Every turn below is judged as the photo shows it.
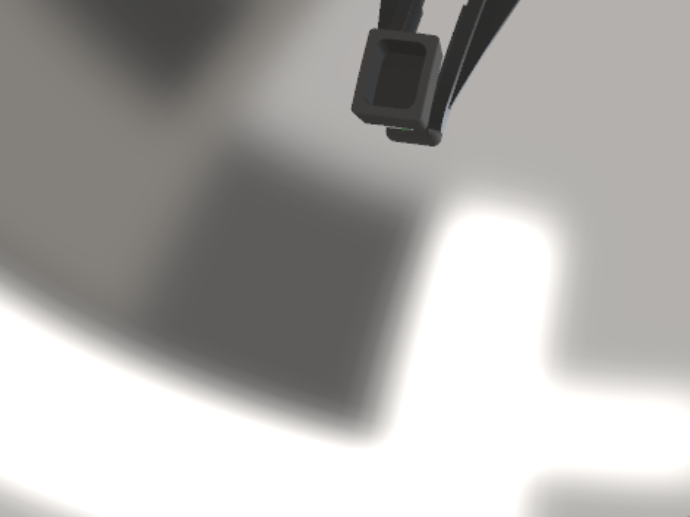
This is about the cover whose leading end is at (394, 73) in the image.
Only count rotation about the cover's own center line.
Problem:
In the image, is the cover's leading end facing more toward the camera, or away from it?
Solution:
toward
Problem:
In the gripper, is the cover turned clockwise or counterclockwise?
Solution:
counterclockwise
